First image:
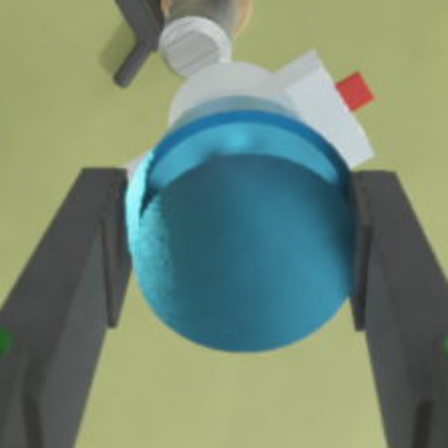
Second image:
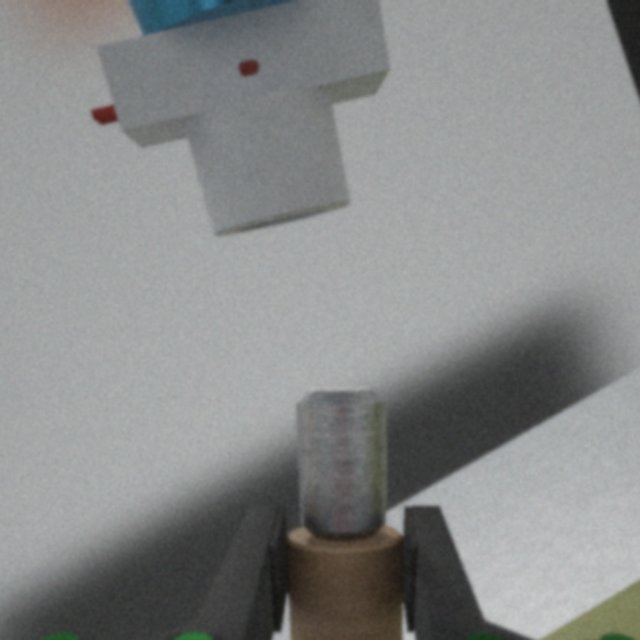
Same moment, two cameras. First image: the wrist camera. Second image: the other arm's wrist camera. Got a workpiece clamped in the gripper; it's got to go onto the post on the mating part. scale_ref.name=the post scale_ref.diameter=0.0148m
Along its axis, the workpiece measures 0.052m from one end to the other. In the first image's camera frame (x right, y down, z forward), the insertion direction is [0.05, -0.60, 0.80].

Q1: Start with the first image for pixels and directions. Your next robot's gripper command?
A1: Tilt the workpiece's rear end 4° left and 12° away from the camera, pivoting on its leading end. Shift the workpiece 9.5 mm left and 2.0 mm away from the camera. Then guide it straight on.
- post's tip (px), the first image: (193, 54)
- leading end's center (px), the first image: (232, 122)
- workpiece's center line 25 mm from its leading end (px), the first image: (238, 177)
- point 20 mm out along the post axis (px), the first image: (182, 104)
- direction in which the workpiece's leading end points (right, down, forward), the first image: [-0.06, -0.43, 0.90]
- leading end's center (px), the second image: (282, 220)
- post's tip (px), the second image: (340, 389)
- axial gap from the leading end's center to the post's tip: 26.2 mm
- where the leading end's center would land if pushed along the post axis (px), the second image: (289, 389)
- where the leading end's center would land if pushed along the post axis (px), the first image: (241, 55)
